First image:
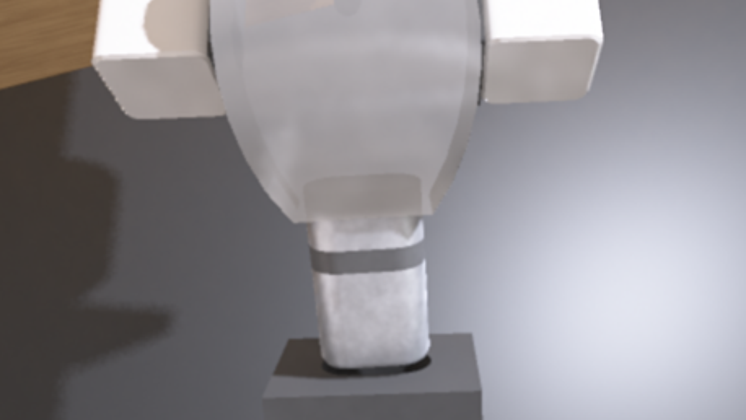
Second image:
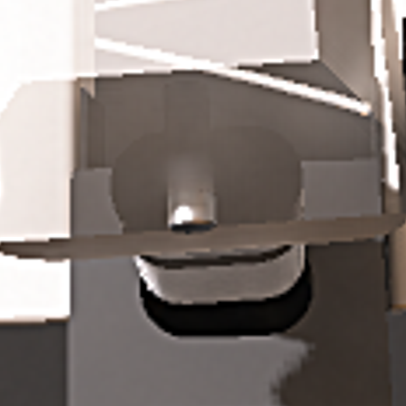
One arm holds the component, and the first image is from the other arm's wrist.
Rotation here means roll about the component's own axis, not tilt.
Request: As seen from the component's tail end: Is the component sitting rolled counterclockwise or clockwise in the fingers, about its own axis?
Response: counterclockwise
